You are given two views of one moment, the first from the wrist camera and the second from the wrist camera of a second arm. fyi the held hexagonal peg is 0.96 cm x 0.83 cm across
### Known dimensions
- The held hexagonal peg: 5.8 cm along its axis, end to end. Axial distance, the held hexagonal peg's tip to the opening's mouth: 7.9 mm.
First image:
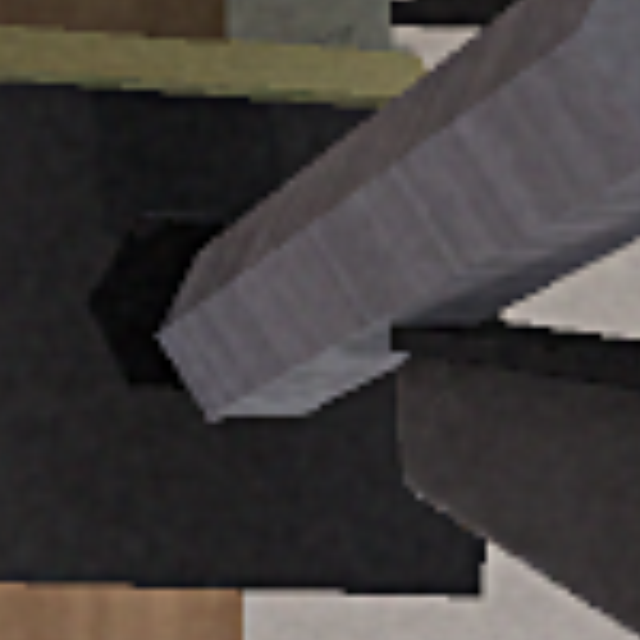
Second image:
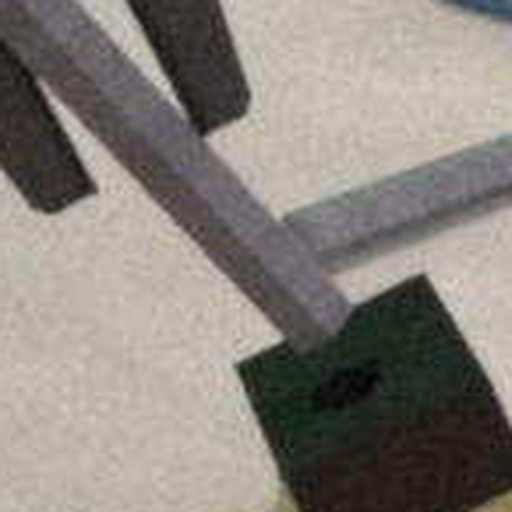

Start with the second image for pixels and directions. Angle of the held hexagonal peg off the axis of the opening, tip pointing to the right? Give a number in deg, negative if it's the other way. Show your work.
Tip at (321, 322)
30 mm back along its center line: (148, 136)
If it were straight, that would be at (208, 99)
The difference has a component of 70.3 px to the left
At about 9.34 px/mm, that's 70.3 / 9.34 = 7.5 mm
Its back end leans asin(7.5 / 30) = 14° that way, so its tip points to the right
=> 14
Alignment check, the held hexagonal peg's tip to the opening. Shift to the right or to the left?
Left
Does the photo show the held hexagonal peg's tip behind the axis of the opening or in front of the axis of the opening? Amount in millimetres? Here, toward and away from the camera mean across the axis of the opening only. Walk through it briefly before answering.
The second image: tip at (321, 322), opening at (345, 385)
The first image: tip at (249, 333), opening at (186, 305)
Let g be the gap along the axis, d the offset away from the second image's camera, and s the offset to the right in the second image
s ≈ 0.7 mm
In the second image it looks 7.7 mm out along the axis: 0.88 g + 0.48 d = 7.7
In the first image it looks 3.4 mm out along the axis: 0.24 g + 0.94 d + 0.25 s = 3.4
Solving: g = 8.0 mm, d = 1.4 mm
=> Behind, 1.4 mm
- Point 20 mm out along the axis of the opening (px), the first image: (285, 338)
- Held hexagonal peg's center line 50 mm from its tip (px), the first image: (627, 90)
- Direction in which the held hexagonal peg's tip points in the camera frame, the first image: [-0.28, 0.25, 0.93]
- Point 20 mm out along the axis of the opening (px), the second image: (273, 243)
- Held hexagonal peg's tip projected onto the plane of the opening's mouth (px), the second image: (348, 377)
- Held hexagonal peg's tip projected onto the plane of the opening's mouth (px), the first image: (212, 320)
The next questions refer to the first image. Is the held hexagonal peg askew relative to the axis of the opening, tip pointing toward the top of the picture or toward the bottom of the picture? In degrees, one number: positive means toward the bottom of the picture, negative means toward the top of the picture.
14
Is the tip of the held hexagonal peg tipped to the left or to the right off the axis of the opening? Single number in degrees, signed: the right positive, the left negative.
-1
